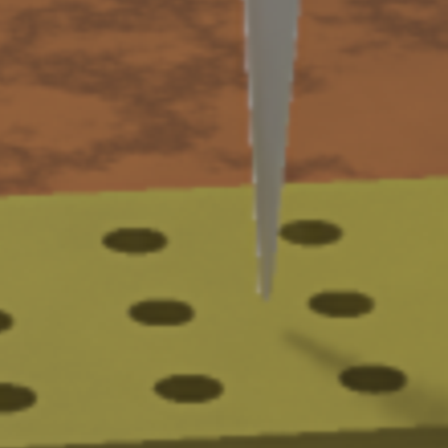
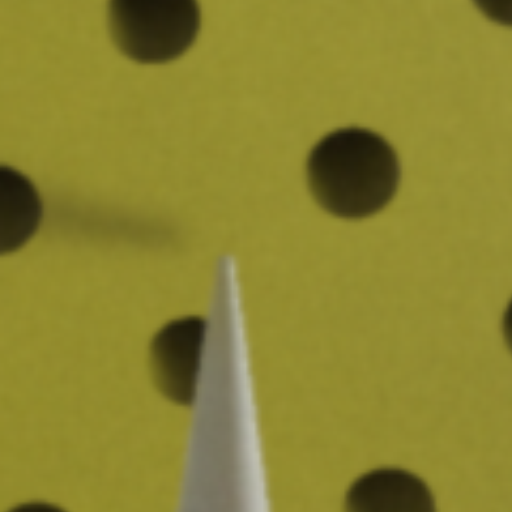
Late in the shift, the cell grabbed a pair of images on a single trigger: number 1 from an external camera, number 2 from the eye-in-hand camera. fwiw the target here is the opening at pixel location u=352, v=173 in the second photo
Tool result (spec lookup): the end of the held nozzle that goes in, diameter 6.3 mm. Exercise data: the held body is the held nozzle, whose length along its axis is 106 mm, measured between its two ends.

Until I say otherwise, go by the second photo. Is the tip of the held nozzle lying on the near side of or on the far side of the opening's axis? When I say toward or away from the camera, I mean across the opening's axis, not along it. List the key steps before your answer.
The second photo: tip at (224, 263), opening at (352, 173)
The first photo: tip at (265, 298), opening at (161, 312)
Let g be the gap along the axis, d the offset away from the second photo's camera, and s the offset to the right in the second photo
s ≈ -10.2 mm
In the second photo it looks 5.1 mm out along the axis: 0.43 g + 0.9 d + 0.07 s = 5.1
In the first photo it looks 1.7 mm out along the axis: 0.91 g + 0.32 d + 0.26 s = 1.7
Solving: g = 3.0 mm, d = 5.0 mm
Answer: Far side

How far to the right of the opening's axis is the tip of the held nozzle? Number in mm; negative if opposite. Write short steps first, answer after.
Tip at (224, 263), opening at (352, 173)
Gap along the axis ≈ 3.0 mm
Pushed straight in, it lands at (224, 244)
Its miss has a component of 132.2 px left
Scale that way ≈ 12.95 px/mm
Offset = 132.2 / 12.95 = 10.2 mm
Answer: -10.2
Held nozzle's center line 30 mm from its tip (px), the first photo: (270, 36)
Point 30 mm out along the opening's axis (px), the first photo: (164, 52)
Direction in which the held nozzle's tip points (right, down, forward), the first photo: [-0.04, 0.89, 0.44]
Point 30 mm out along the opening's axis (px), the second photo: (385, 395)
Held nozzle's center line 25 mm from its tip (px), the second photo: (222, 464)
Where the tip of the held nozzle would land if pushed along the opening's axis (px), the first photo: (265, 323)
